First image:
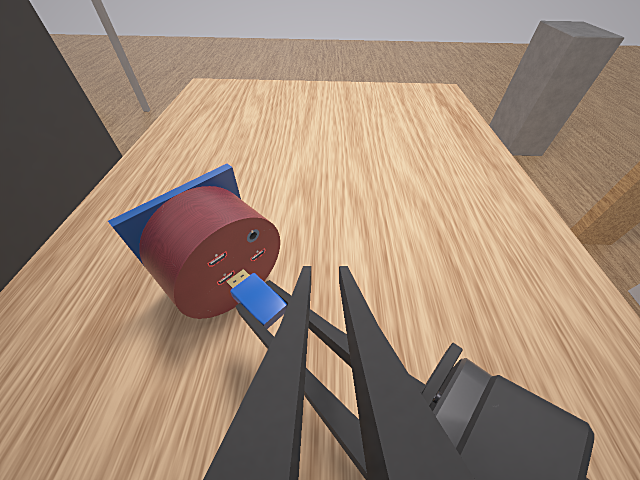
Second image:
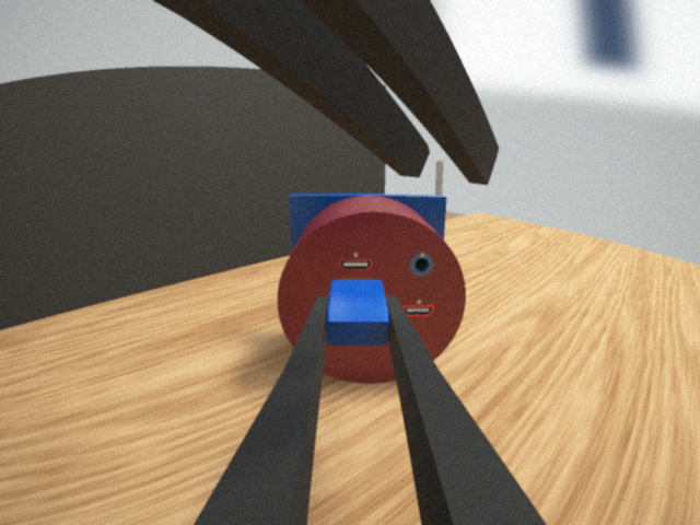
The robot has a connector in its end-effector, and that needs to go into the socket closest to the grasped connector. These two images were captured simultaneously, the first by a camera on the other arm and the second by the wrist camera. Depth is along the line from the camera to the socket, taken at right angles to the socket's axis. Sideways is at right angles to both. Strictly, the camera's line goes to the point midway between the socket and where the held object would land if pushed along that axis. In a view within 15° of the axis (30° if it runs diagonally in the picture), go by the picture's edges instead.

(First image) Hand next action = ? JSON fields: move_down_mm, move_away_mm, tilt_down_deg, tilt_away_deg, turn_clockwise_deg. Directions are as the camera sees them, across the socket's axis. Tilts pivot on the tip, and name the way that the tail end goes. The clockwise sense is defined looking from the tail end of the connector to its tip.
{"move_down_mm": -0.1, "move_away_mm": 0.0, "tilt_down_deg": 0, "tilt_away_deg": 0, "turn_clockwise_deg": 0}
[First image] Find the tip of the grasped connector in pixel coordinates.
(235, 276)
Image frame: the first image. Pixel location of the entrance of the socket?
(218, 259)
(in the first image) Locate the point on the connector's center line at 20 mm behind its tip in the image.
(253, 294)
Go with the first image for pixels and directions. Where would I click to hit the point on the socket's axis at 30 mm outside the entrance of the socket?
(242, 283)
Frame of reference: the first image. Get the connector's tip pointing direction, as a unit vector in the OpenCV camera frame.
[-0.73, -0.52, 0.45]
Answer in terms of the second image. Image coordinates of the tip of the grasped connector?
(356, 281)
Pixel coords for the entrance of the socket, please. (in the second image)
(355, 264)
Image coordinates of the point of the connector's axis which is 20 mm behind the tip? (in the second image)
(356, 301)
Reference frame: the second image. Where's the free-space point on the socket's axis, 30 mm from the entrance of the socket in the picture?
(356, 289)
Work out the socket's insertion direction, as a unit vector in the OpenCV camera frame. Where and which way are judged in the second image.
[0.00, -0.32, 0.95]
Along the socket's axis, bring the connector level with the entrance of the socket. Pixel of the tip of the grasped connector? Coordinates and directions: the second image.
(355, 265)
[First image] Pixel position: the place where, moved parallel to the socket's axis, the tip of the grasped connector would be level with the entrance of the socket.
(217, 259)
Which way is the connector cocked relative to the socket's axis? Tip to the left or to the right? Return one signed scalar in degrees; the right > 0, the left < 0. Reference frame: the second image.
0
